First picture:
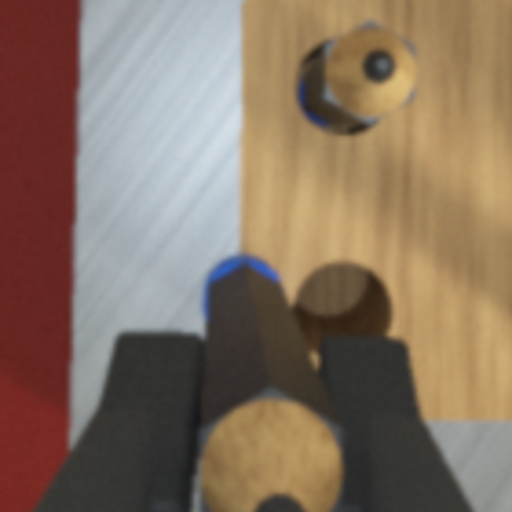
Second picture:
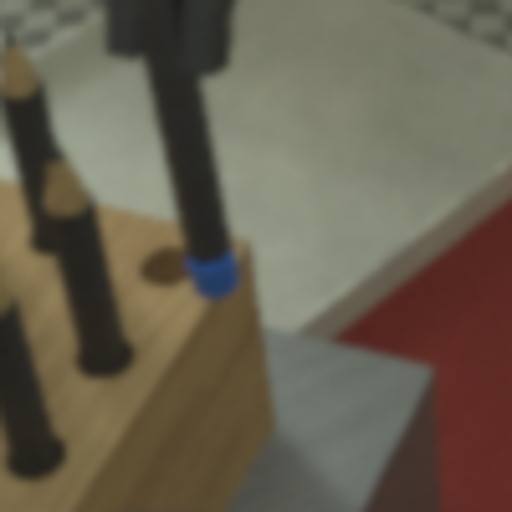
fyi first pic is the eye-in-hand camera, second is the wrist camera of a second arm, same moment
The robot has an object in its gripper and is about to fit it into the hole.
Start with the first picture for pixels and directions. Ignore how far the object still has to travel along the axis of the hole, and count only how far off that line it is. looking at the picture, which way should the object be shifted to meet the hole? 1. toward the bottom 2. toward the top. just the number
1
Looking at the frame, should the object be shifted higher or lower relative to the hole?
Lower
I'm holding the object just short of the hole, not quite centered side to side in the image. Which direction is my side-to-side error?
Leftward.
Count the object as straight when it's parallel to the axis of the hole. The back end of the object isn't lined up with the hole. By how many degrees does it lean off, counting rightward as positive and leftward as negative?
+2°
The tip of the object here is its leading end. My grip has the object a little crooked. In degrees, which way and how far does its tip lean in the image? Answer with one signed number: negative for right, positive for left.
2°
